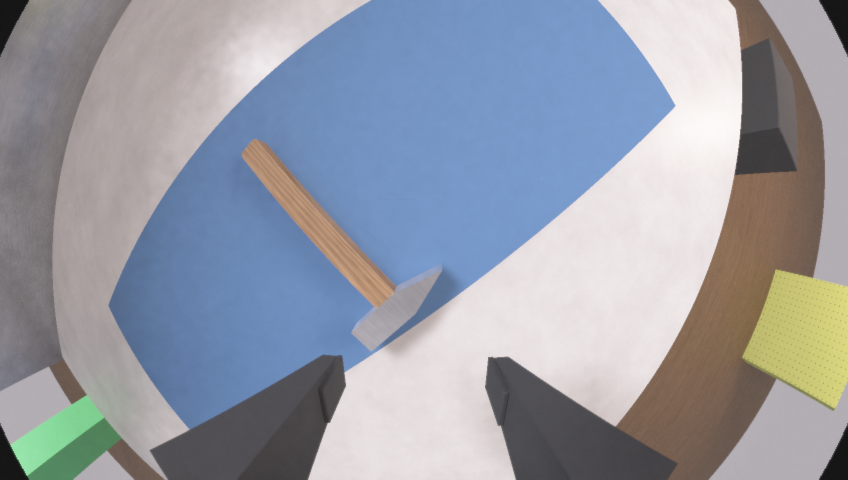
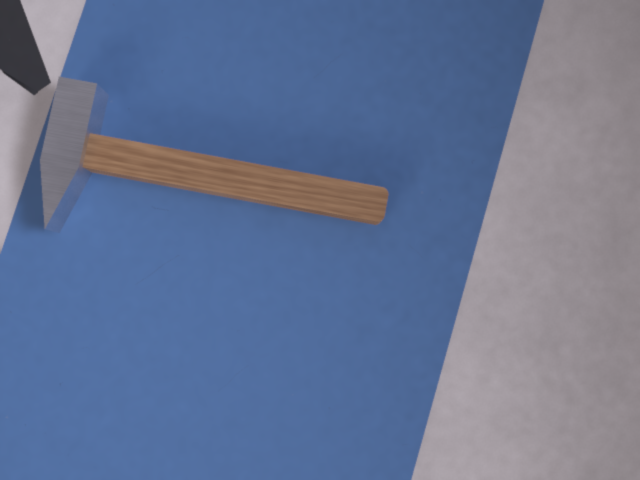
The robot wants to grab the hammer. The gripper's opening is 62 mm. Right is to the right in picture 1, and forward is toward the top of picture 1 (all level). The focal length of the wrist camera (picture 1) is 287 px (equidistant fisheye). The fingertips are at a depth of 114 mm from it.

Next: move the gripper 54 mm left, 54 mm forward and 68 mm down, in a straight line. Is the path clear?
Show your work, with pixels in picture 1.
Path of the gripper's tip: [414, 374] to [332, 235]
Height above the table: 99 mm to 31 mm
Nothing is in the way.
Answer: Yes.

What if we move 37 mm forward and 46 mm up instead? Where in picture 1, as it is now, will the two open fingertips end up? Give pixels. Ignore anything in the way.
[287, 339] and [533, 342]

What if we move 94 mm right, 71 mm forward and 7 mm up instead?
[575, 208] and [675, 214]
